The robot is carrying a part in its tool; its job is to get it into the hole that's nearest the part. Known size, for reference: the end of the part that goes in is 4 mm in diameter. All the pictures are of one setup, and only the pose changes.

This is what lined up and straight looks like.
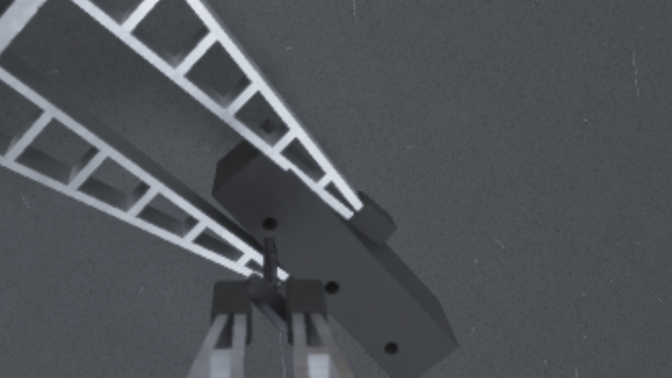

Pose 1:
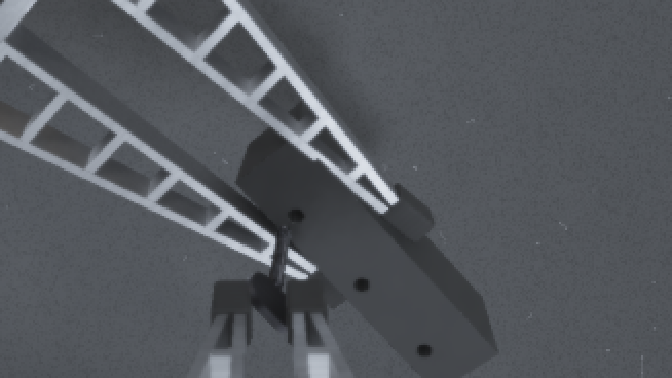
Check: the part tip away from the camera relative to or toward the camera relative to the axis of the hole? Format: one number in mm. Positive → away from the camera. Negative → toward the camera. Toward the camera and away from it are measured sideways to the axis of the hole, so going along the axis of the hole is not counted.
5
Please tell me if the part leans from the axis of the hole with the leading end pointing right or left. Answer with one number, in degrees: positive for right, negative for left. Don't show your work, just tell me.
0
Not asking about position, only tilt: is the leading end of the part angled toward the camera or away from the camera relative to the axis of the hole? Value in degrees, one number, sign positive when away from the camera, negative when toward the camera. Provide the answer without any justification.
-1
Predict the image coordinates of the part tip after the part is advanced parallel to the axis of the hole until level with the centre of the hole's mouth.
[284, 230]
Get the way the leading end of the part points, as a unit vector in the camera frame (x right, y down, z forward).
[0.09, -0.36, 0.93]
